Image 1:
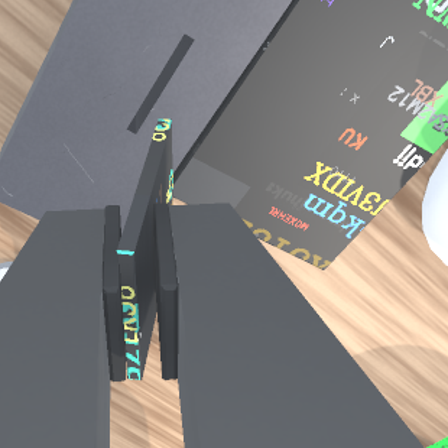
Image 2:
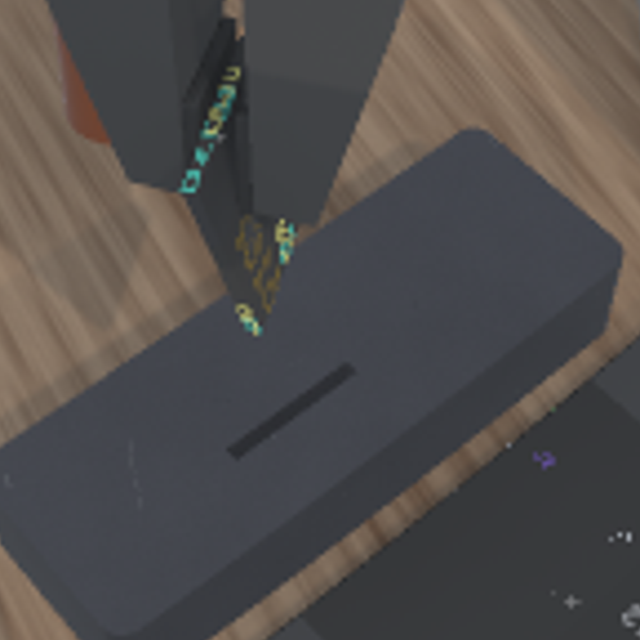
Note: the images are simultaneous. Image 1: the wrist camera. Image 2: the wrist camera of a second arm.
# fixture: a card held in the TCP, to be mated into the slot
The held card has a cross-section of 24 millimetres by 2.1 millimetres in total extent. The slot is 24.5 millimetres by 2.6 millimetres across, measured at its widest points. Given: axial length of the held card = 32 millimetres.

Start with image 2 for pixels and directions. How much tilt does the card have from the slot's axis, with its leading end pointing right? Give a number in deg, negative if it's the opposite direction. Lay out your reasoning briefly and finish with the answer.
Leading end at [281, 257]
30 mm back along its center line: [223, 119]
If it were straight, that would be at [278, 110]
The difference has a component of 55.3 px left
At about 8.21 px/mm, that's 55.3 / 8.21 = 6.7 mm
Its rear end leans asin(6.7 / 30) = 13° that way, so its leading end points right
Answer: 13
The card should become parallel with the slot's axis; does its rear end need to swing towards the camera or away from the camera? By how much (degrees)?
1° away
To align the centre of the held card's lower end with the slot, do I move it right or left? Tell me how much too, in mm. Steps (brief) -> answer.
Leading end at [281, 257], slot at [292, 410]
Gap along the axis ≈ 40.9 mm
Pushed straight in, it lands at [284, 416]
Its miss has a component of 8.6 px left
Scale that way ≈ 6.5 px/mm
Offset = 8.6 / 6.5 = 1.3 mm
Answer: 1.3 mm right
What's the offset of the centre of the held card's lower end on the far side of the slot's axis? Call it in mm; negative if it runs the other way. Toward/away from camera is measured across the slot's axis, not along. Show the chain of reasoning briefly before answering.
Image 2: leading end at [281, 257], slot at [292, 410]
Image 1: leading end at [166, 183], slot at [159, 86]
Let g be the gap along the axis, d the offset away from image 2's camera, and s the offset to the right in image 2
s ≈ -1.3 mm
In image 2 it looks 20.4 mm out along the axis: 0.52 g + 0.85 d = 20.4
In image 1 it looks 15.6 mm out along the axis: 0.35 g - 0.92 d - 0.18 s = 15.6
Solving: g = 41.0 mm, d = -1.1 mm
Answer: -1.1
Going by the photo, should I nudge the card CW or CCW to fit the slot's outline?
Nudge it 32° CW.
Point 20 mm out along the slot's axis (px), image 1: [164, 123]
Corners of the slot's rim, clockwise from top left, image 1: [184, 33], [194, 39], [136, 134], [126, 129]
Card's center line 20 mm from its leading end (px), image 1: [146, 262]
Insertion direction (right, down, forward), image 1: [0.03, -0.59, 0.81]
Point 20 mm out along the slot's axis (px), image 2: [291, 337]
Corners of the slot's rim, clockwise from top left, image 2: [225, 449], [346, 361], [357, 372], [236, 460]
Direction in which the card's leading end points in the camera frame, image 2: [0.26, 0.61, 0.75]
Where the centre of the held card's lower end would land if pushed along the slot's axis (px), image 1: [155, 93]
